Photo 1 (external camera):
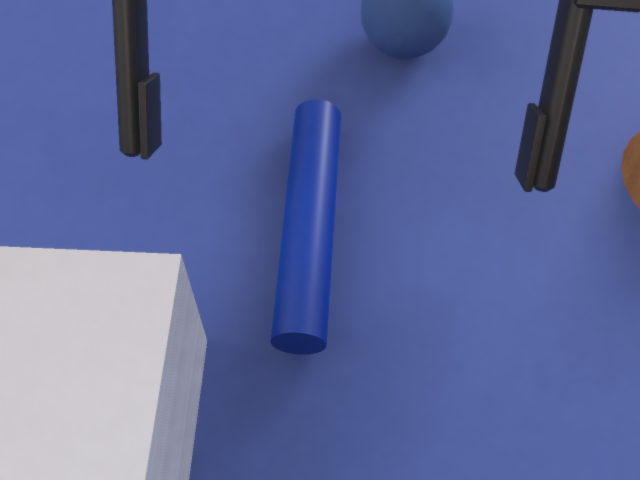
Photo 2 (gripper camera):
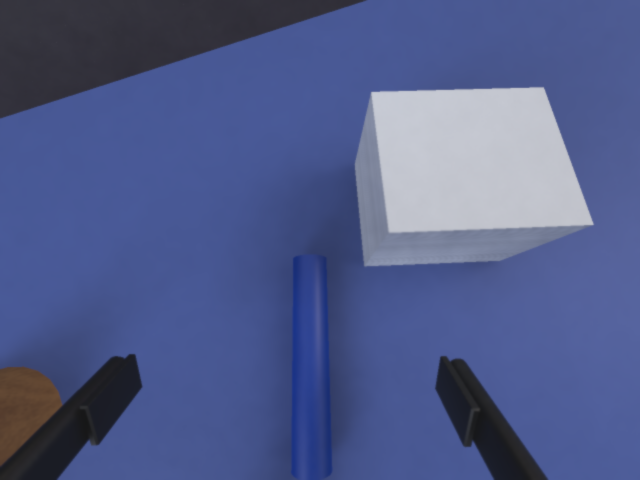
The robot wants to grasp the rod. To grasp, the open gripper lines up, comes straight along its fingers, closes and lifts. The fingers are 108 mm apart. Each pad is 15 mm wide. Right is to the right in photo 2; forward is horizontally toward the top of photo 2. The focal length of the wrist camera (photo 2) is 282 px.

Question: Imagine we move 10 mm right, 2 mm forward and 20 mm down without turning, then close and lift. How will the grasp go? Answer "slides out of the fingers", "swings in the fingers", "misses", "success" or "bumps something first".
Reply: success

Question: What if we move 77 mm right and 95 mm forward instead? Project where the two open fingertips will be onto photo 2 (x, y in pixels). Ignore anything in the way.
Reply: [344, 147] and [574, 150]

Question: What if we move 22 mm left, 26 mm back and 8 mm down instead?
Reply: [78, 447] and [377, 448]

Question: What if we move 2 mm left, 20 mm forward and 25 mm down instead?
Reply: [175, 316] and [404, 318]

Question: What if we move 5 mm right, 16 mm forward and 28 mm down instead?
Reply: [191, 324] and [418, 326]

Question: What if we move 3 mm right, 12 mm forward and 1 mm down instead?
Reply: [156, 333] and [439, 335]

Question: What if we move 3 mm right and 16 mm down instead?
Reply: [168, 365] and [427, 366]
